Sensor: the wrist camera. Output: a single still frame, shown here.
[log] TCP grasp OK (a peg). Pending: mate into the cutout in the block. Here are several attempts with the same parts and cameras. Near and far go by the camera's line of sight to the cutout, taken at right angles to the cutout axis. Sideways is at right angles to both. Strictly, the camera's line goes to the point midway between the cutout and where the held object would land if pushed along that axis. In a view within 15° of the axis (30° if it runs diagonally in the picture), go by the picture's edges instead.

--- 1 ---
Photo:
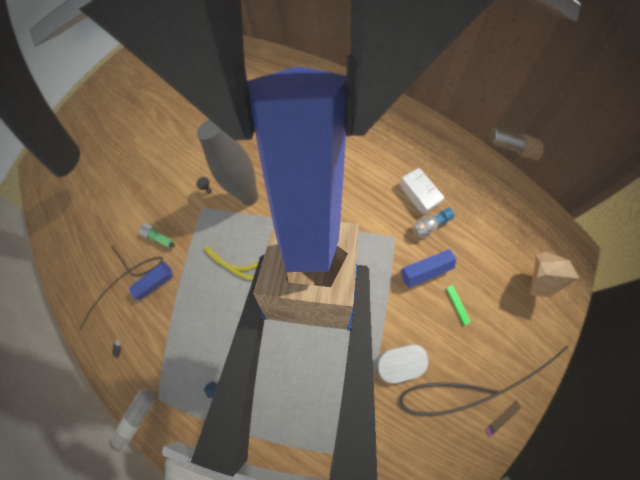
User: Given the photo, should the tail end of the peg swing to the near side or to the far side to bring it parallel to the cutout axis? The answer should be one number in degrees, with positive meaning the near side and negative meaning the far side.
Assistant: 0
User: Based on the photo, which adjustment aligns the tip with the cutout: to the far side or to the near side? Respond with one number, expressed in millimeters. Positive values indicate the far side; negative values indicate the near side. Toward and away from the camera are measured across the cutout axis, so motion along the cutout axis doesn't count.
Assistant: 2
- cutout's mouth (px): [313, 259]
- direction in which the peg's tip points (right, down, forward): [0.01, 0.61, 0.80]

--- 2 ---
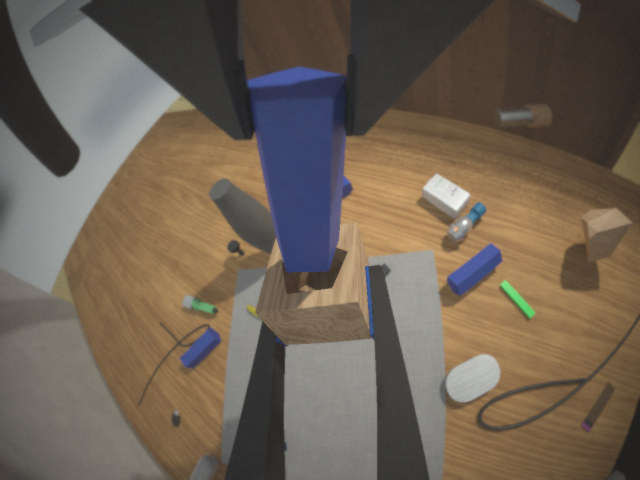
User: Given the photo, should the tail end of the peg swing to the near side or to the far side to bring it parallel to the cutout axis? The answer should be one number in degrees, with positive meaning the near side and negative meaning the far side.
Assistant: -17
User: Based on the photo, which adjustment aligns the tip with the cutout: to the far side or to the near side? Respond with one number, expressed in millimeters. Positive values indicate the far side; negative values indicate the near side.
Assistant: -3
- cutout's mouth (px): [312, 266]
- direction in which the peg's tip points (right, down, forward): [0.01, 0.61, 0.80]

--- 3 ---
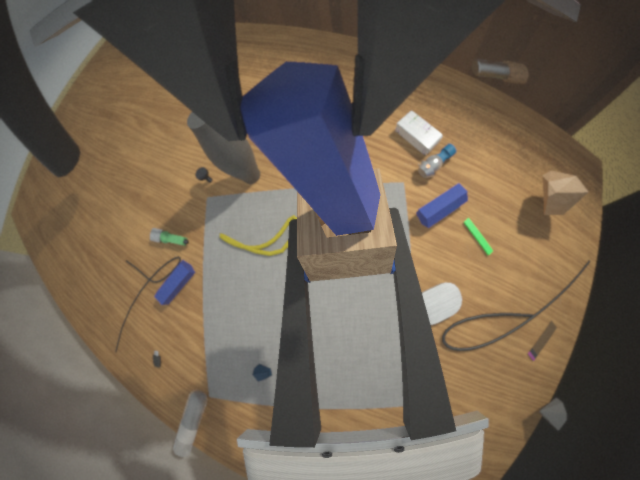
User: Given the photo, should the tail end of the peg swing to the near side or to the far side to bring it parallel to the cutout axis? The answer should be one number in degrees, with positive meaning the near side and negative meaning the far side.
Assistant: -10
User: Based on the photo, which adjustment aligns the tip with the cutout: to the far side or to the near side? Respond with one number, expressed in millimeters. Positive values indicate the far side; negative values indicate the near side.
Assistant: 2
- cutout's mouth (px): [345, 209]
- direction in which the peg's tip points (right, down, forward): [0.33, 0.29, 0.90]

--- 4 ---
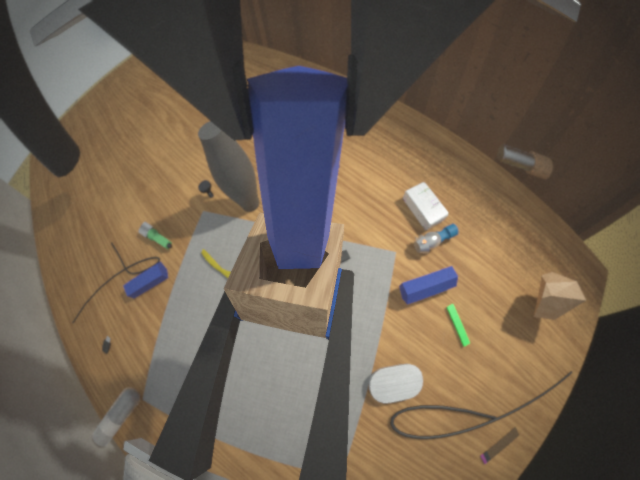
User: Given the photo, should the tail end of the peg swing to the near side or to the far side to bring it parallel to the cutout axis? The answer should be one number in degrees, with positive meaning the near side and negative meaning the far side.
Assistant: -6
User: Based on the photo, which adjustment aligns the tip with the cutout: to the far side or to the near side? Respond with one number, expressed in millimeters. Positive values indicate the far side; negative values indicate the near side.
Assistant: -3
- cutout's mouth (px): [290, 257]
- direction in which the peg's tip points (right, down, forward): [-0.06, 0.58, 0.81]

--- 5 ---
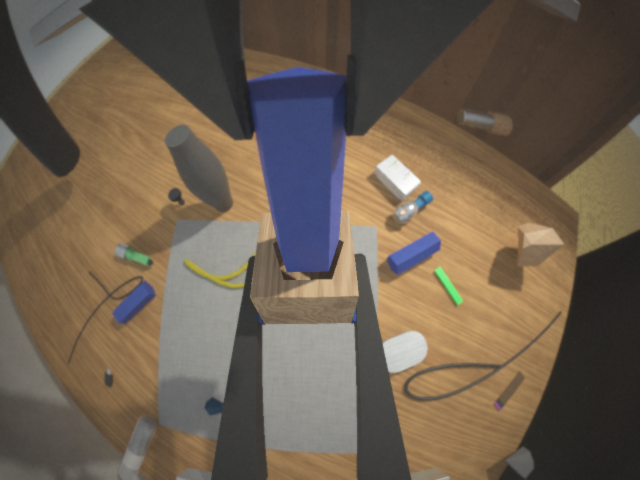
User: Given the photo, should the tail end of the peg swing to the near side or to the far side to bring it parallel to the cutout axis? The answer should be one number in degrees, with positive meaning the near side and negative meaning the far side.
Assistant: 0
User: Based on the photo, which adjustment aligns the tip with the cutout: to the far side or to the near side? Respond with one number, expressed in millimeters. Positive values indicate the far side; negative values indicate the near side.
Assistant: 0
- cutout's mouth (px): [308, 252]
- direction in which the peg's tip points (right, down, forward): [0.01, 0.61, 0.80]
